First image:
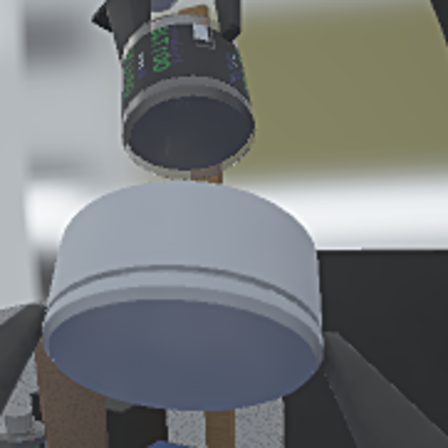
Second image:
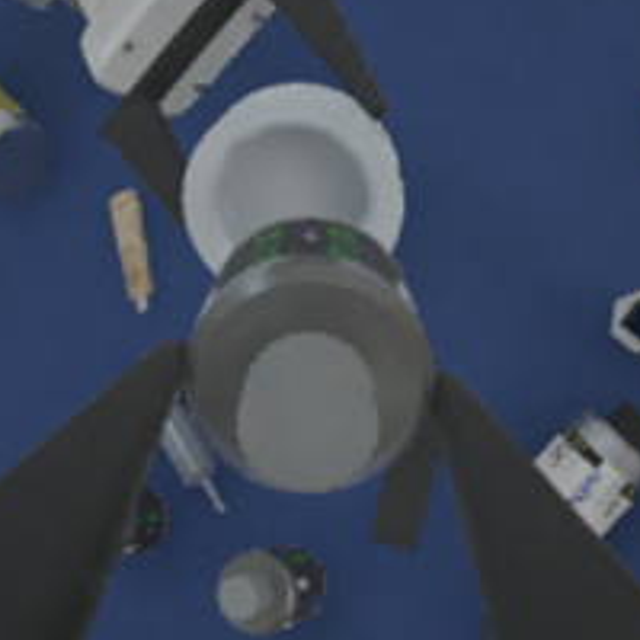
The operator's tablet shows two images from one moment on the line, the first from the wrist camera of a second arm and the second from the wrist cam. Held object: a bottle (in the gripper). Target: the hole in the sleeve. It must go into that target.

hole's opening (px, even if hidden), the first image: [188, 264]
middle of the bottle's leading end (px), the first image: [189, 141]
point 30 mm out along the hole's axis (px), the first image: [194, 163]
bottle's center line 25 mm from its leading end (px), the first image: [183, 83]
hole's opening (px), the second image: [291, 206]
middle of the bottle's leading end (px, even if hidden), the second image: [310, 307]
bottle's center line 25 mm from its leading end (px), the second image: [309, 357]
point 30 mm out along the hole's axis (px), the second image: [277, 246]
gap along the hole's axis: 48.2 mm
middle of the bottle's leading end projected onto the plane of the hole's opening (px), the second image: [324, 228]
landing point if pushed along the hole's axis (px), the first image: [178, 288]

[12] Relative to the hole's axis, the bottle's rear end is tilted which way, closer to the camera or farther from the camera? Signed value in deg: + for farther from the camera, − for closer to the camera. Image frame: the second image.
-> -6

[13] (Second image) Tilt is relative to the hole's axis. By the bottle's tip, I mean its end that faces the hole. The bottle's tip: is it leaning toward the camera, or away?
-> away

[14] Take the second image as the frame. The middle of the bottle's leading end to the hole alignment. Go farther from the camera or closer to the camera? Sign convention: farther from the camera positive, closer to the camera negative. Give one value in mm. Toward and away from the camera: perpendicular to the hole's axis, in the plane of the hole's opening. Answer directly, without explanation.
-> -3.6

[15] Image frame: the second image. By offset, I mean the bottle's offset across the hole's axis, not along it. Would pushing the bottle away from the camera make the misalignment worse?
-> Yes

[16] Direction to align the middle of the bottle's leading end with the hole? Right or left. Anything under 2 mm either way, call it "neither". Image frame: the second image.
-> left

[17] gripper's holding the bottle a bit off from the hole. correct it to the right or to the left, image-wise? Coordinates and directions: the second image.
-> to the left

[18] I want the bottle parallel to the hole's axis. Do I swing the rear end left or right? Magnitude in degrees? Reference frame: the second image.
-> 3° left

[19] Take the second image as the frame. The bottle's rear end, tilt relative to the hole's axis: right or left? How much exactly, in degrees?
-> 3° right

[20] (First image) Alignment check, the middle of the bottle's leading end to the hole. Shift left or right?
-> right

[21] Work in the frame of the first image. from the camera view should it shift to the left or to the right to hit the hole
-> to the right
